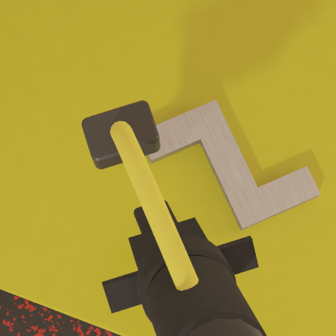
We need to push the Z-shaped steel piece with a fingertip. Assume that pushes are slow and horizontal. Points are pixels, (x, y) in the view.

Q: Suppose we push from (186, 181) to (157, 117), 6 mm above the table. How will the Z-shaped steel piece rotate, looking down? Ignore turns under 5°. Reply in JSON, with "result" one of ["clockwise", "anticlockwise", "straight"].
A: {"result": "clockwise"}
